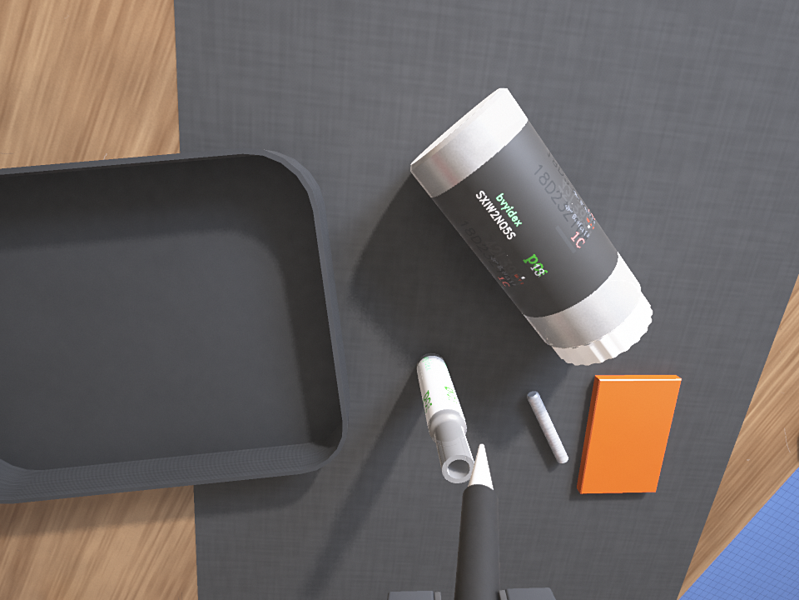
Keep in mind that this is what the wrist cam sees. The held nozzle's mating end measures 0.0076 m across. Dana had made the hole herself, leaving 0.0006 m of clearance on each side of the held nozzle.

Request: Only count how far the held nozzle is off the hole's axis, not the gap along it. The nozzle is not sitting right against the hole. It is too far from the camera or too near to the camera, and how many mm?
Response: Too near to the camera, by 24.9 mm.
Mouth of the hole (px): (458, 469)
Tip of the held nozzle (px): (481, 446)
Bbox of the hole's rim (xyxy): [447, 459, 469, 478]
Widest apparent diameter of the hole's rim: 23 px
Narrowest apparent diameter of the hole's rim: 19 px
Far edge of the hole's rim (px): (461, 478)
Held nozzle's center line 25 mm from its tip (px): (480, 502)
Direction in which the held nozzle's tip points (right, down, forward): [0.19, -0.29, 0.94]
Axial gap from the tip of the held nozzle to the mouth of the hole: 22.9 mm
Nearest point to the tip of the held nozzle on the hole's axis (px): (470, 513)
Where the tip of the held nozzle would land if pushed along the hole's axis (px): (467, 408)
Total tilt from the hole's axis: 14°
